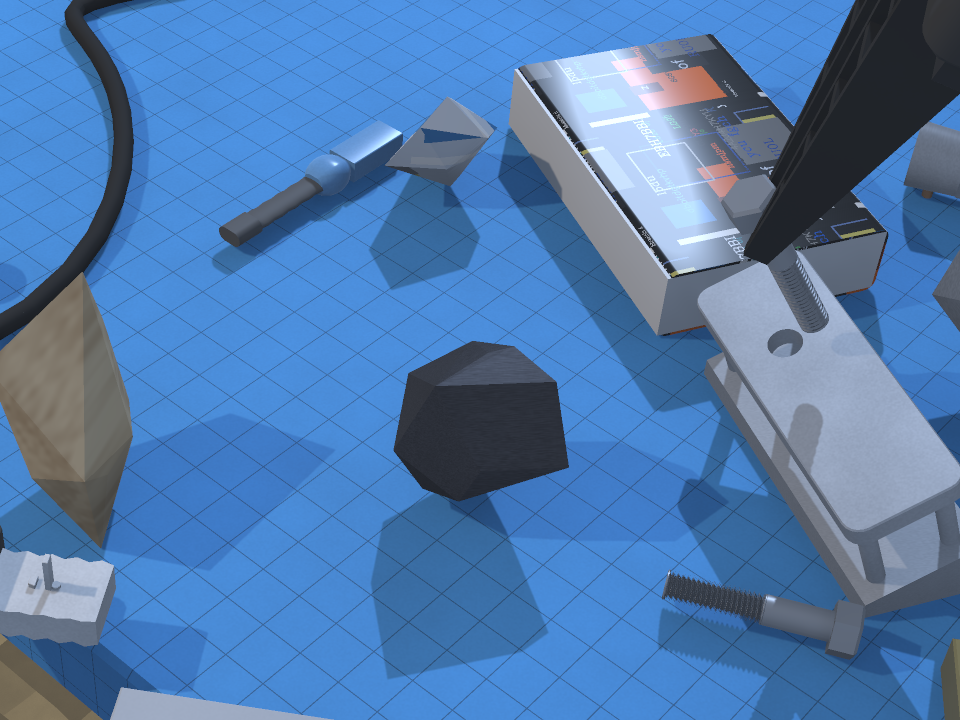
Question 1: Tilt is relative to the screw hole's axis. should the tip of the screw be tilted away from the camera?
yes
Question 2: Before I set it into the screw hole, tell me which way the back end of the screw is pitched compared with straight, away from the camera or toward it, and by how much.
Away from the camera by 3.9°
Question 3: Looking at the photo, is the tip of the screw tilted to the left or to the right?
To the right.
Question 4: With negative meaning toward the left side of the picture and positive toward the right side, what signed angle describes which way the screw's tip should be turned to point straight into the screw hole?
-9.7°
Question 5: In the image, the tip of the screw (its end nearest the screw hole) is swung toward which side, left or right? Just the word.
right
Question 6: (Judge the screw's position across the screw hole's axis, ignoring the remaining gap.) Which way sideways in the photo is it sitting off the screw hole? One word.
right
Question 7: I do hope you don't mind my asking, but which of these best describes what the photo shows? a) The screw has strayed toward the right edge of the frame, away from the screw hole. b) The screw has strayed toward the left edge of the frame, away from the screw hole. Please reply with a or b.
a
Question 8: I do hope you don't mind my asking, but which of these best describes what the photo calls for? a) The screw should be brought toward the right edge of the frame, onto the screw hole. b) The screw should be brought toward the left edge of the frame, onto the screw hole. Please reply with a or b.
b
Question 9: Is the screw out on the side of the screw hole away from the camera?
No
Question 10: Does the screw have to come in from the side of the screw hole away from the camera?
No
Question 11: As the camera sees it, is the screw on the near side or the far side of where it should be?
the near side
